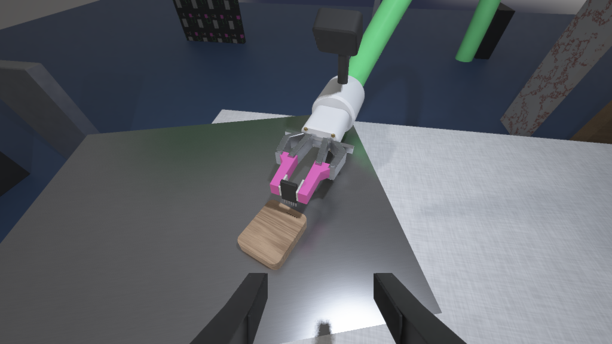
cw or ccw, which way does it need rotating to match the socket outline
cw

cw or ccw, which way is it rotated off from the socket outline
ccw
